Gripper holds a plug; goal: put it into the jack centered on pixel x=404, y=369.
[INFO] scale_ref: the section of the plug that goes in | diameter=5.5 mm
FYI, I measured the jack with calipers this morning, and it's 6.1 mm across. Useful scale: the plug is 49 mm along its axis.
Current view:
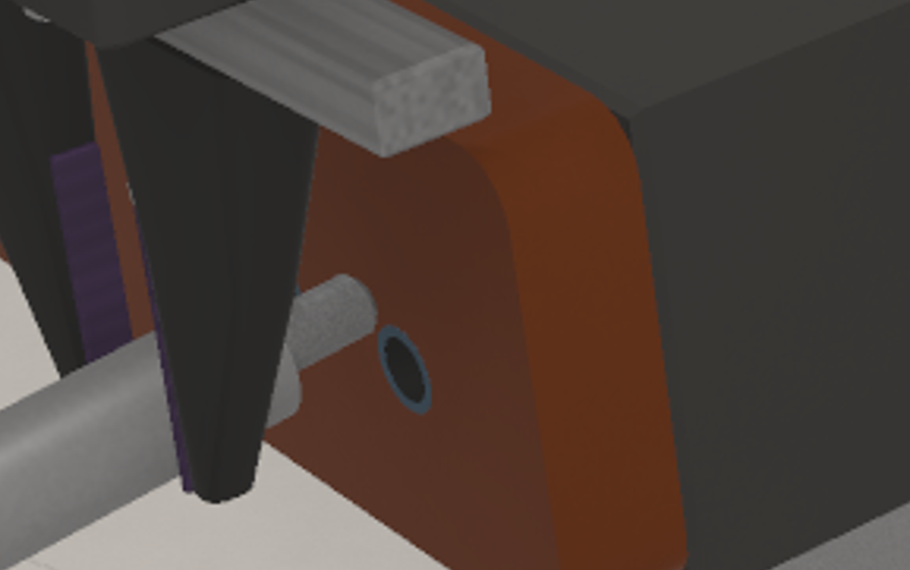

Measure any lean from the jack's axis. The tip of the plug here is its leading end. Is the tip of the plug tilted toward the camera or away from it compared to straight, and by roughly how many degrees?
Away from the camera, 3.6°

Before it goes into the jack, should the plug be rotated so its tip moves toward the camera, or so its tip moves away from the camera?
It should be rotated so its tip moves toward the camera.

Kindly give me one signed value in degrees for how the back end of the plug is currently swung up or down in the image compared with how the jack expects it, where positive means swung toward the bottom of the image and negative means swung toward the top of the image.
+4.8°

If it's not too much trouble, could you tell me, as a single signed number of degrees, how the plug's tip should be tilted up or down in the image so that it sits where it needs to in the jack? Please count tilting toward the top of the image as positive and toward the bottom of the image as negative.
-4.8°

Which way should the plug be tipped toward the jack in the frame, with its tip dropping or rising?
dropping

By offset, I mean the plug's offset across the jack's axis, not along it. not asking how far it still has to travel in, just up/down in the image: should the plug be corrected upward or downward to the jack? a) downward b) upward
a

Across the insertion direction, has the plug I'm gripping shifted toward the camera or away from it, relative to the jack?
It has shifted toward the camera.

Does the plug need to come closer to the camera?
No.

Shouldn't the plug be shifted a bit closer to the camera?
No
